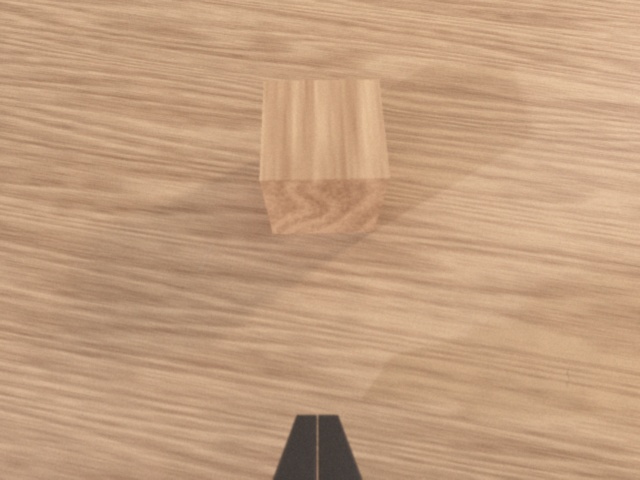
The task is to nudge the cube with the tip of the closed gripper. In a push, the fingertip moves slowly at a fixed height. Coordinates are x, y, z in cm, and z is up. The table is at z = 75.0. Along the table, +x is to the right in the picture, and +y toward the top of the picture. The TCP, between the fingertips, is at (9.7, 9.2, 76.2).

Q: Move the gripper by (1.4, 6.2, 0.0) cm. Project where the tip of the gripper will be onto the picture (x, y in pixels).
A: (362, 203)

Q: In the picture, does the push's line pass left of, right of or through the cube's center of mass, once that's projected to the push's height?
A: Right of it

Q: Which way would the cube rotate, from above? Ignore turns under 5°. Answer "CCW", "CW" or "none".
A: CCW
